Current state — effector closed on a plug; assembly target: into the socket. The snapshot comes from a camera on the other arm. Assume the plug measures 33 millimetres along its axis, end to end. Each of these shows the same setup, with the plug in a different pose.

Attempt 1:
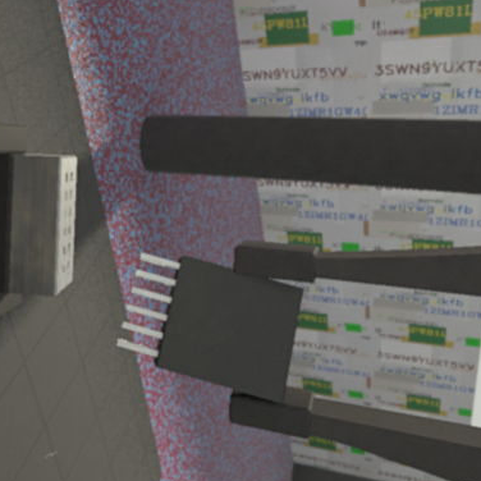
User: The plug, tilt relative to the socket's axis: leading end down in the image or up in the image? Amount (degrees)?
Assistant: up, 12 degrees

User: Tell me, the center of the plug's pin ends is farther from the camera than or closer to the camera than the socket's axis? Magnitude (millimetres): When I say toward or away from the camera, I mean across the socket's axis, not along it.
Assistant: farther, 10.9 mm
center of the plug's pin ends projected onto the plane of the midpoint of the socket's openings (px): (74,294)

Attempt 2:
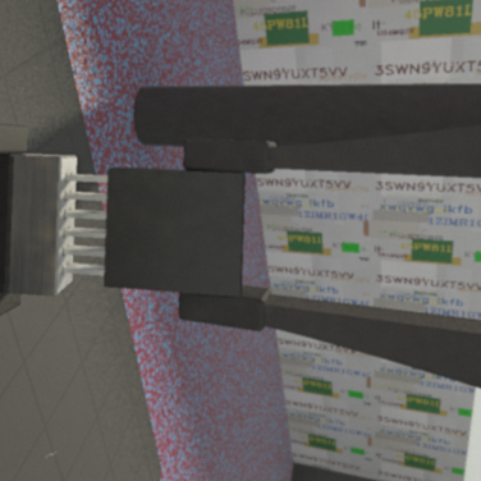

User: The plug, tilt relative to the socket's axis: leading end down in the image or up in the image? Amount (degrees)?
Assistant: 0 degrees

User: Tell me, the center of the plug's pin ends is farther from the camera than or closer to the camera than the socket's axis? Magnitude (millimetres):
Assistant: 0.0 mm
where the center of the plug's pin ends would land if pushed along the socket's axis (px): (67,222)

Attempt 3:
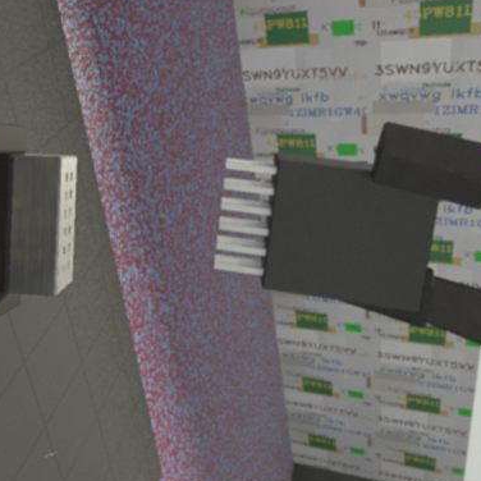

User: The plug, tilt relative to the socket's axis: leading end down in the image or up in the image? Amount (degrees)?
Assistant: up, 5 degrees

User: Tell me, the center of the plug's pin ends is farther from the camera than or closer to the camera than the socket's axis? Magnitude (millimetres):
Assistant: closer, 8.6 mm
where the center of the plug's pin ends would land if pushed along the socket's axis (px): (56,204)

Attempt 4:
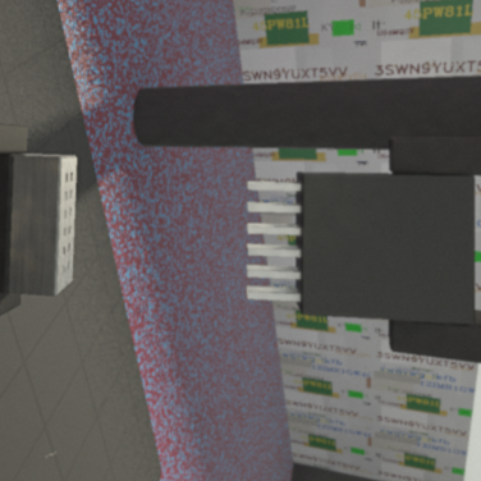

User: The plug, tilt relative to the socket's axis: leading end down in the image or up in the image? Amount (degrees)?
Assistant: down, 1 degree

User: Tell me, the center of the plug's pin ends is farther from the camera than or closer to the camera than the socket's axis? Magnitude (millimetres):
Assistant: closer, 12.0 mm
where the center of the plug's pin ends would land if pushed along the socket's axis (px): (49,227)

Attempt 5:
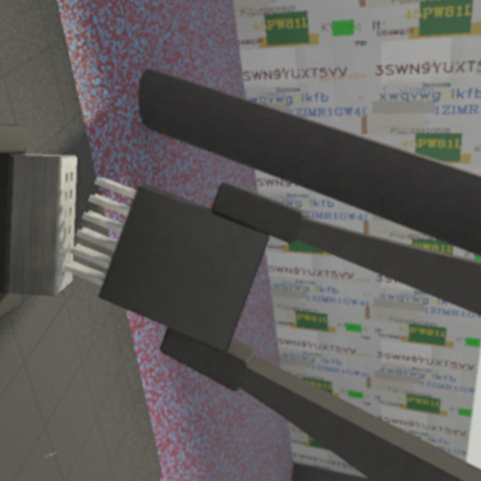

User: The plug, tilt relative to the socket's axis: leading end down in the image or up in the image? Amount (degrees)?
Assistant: up, 18 degrees

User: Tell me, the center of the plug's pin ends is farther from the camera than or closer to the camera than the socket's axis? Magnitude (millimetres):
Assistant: closer, 0.1 mm
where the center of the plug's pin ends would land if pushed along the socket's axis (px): (67,221)

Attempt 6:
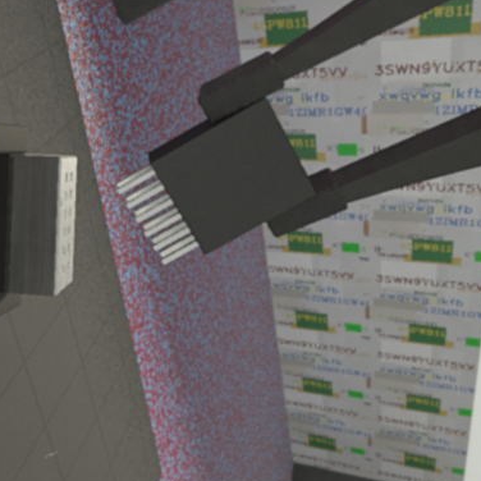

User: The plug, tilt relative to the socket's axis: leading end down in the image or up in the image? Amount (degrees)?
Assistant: down, 32 degrees

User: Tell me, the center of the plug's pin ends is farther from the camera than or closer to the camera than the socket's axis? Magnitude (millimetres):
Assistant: farther, 6.3 mm
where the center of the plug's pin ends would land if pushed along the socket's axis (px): (75,220)

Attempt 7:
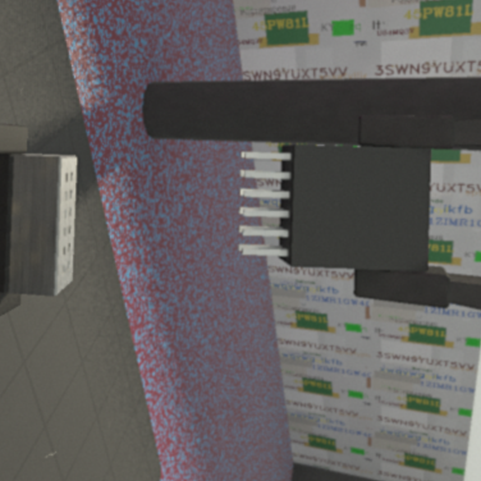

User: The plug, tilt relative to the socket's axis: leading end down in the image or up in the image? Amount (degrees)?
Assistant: down, 1 degree

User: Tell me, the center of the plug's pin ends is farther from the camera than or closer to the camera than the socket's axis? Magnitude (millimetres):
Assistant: closer, 0.9 mm
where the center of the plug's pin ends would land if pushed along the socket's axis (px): (68,193)

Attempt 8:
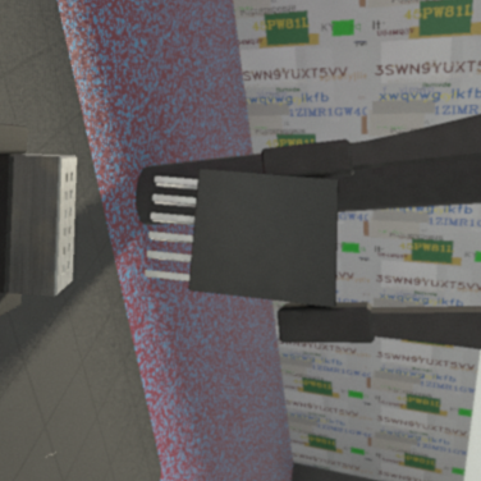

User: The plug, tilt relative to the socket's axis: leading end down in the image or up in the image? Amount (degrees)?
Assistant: up, 2 degrees

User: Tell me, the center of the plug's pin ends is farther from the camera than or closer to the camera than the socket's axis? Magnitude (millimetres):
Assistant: farther, 0.1 mm
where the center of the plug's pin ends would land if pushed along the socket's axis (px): (67,222)
